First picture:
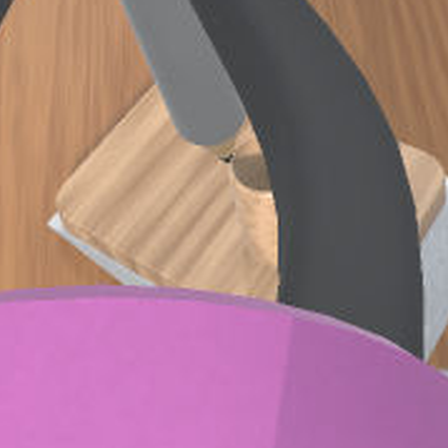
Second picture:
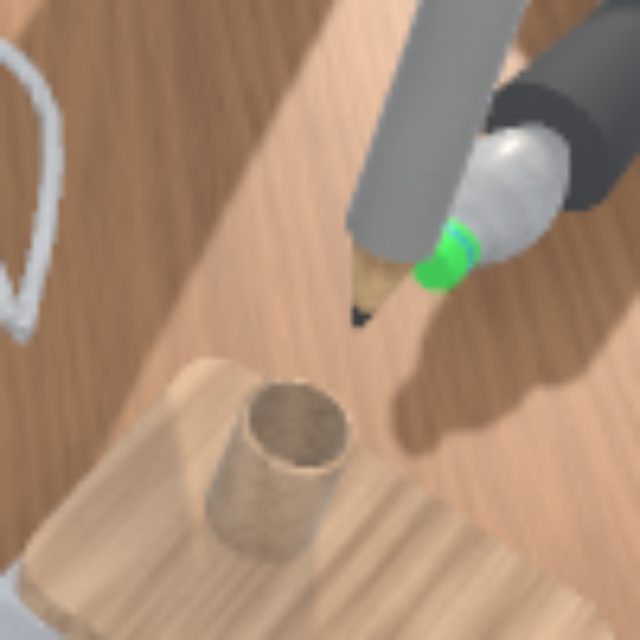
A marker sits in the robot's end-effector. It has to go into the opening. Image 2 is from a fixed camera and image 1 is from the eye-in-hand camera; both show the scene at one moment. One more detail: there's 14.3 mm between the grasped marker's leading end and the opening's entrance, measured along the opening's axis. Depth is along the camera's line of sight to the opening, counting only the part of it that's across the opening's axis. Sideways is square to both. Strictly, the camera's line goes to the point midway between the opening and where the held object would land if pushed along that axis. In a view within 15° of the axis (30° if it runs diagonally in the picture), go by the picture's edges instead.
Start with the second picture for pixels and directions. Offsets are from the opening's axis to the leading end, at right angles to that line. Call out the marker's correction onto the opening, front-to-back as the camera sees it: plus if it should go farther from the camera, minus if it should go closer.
-13.0 mm
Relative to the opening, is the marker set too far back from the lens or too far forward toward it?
Too far back from the lens, 13.0 mm.
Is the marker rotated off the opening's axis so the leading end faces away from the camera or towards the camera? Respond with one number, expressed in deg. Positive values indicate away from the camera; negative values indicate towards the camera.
-12
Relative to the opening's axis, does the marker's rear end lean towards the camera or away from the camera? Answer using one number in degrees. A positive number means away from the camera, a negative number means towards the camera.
12
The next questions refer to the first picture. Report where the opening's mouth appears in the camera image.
x=267, y=161
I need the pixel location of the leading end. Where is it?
x=228, y=160
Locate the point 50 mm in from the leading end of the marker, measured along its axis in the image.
x=178, y=31
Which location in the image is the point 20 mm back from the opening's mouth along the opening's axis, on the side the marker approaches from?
x=254, y=101
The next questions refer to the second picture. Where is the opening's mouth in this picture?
x=298, y=424
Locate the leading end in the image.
x=358, y=325
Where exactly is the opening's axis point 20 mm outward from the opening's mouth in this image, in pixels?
x=328, y=352
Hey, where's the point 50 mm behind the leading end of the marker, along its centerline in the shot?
x=441, y=91
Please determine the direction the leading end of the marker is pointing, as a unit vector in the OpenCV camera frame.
[-0.22, 0.82, 0.52]
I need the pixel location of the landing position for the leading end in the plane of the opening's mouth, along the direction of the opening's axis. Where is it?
x=336, y=376
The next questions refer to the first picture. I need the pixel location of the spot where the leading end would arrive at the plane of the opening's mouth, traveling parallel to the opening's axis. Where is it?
x=238, y=202
